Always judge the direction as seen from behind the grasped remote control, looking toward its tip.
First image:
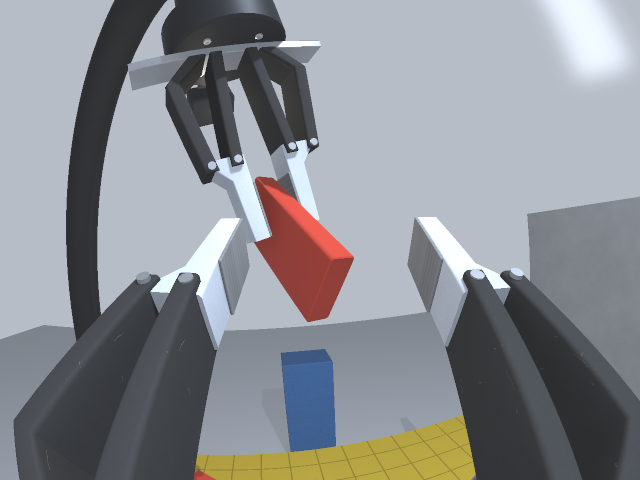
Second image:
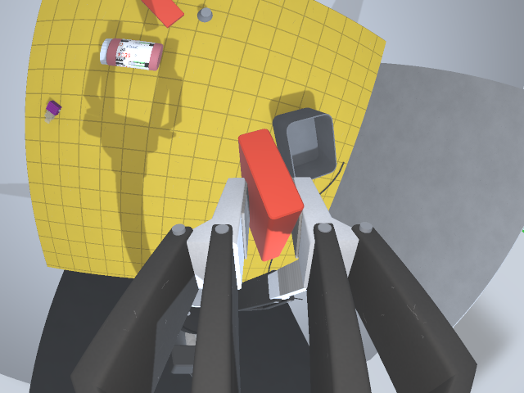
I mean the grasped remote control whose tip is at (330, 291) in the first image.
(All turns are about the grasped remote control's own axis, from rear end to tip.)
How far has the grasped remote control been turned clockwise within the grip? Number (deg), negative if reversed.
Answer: -20
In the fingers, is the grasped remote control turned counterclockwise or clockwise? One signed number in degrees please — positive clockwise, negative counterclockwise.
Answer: -20
